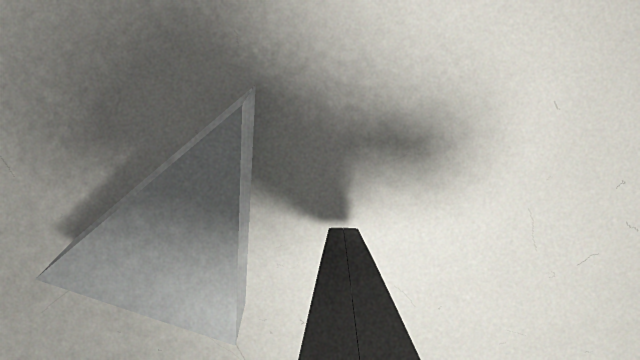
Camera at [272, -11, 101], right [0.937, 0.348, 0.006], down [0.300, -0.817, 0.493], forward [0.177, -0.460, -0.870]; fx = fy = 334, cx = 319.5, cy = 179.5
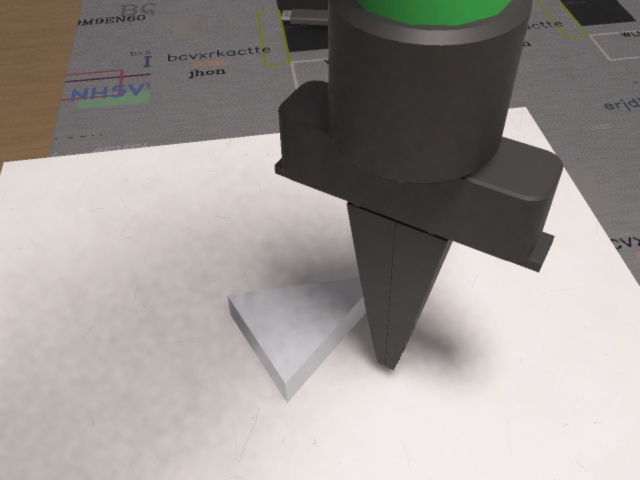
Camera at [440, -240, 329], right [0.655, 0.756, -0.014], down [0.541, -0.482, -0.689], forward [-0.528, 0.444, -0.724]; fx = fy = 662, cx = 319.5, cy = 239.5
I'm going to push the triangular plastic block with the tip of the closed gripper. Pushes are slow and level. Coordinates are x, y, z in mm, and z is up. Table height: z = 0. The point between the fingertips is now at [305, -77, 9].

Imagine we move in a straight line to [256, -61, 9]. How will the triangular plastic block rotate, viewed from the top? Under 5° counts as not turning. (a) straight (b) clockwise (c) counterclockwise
c
